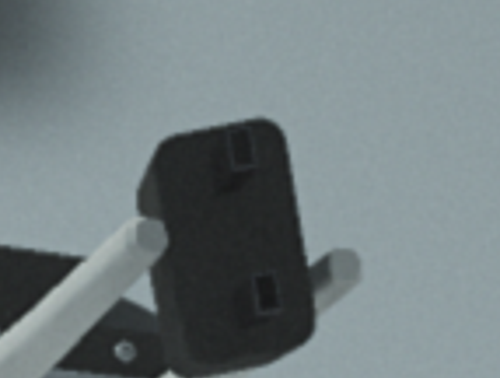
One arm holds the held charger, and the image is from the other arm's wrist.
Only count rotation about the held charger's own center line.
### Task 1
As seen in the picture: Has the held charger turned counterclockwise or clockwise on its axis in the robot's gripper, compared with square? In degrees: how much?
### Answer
Counterclockwise, 16.4°

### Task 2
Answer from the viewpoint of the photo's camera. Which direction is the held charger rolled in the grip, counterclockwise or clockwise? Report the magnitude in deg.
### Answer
Counterclockwise, 16.4°

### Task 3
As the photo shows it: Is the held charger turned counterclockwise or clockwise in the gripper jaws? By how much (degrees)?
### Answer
Counterclockwise, 16.4°

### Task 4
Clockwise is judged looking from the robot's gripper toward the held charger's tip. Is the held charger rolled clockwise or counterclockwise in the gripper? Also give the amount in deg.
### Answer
Clockwise, 16.4°
